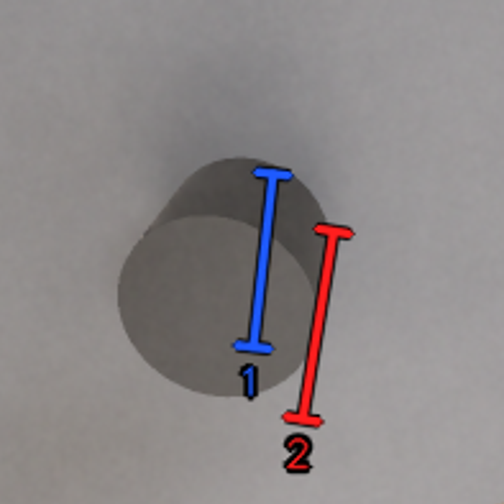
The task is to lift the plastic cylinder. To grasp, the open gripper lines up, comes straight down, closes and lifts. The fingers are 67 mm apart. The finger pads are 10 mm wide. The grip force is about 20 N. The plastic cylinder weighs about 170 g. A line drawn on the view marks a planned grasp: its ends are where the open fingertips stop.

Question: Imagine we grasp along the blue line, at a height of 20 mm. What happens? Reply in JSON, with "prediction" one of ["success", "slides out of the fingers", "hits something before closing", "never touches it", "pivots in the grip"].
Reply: {"prediction": "success"}
